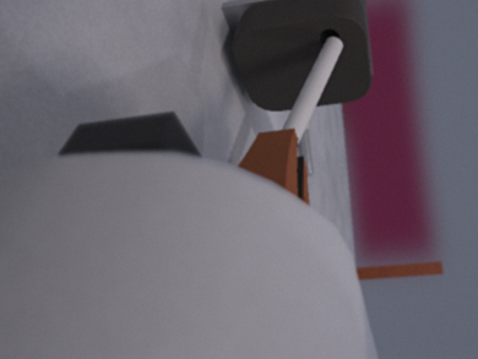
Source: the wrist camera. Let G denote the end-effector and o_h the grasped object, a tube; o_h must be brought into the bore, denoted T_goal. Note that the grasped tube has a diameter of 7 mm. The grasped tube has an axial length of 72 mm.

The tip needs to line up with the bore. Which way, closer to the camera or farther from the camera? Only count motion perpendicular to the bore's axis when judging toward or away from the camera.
closer
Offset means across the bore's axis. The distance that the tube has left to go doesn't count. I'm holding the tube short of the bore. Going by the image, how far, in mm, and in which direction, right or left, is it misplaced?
1.9 mm, right
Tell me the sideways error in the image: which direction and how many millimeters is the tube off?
Right, 1.9 mm
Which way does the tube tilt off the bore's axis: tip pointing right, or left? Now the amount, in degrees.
right, 18 deg
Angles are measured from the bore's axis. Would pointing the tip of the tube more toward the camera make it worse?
Yes
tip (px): (334, 44)
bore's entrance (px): (329, 38)
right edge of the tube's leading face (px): (342, 46)
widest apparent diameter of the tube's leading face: 18 px
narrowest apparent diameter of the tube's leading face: 13 px
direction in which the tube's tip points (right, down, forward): [0.31, -0.79, 0.52]
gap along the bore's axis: 1.4 mm
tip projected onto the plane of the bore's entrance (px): (334, 42)
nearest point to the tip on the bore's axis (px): (329, 40)
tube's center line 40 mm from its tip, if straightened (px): (335, 108)
